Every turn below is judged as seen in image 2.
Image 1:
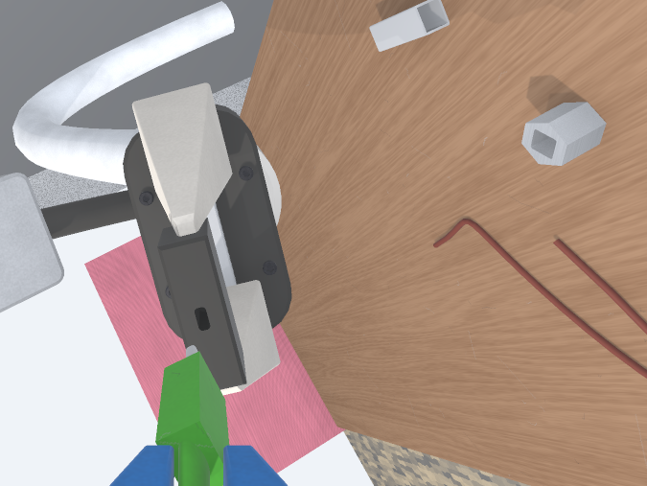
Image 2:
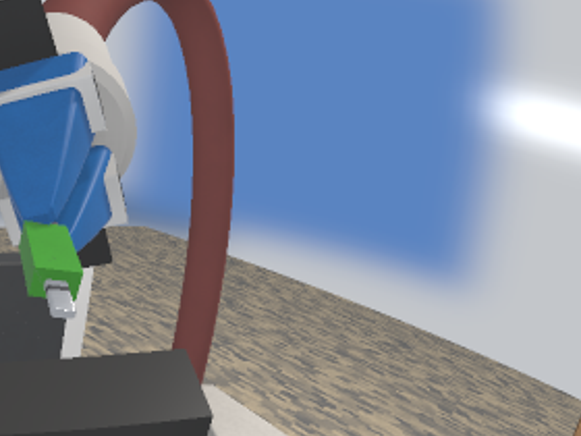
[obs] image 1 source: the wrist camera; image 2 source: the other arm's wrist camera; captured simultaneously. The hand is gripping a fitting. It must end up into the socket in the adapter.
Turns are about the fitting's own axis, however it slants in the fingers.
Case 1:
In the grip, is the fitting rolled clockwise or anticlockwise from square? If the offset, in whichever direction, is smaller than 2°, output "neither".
clockwise

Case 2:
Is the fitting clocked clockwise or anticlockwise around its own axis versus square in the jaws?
clockwise
